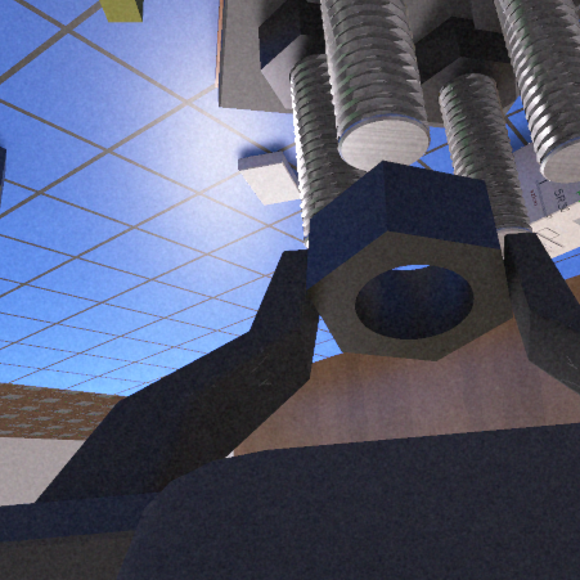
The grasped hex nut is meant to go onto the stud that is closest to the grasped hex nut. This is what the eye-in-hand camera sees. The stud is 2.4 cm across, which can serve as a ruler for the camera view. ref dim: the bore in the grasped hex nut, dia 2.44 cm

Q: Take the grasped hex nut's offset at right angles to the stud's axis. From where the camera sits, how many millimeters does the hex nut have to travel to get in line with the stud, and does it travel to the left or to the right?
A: 2.2 mm, to the left
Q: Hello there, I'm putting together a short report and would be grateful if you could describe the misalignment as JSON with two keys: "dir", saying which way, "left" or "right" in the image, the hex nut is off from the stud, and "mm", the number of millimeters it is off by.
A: {"dir": "right", "mm": 2.2}
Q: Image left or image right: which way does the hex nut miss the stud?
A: Image right
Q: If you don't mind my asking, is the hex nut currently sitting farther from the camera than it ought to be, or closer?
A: closer
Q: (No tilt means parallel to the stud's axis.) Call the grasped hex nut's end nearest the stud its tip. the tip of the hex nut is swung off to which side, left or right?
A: right
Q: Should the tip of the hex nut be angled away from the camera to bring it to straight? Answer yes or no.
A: no
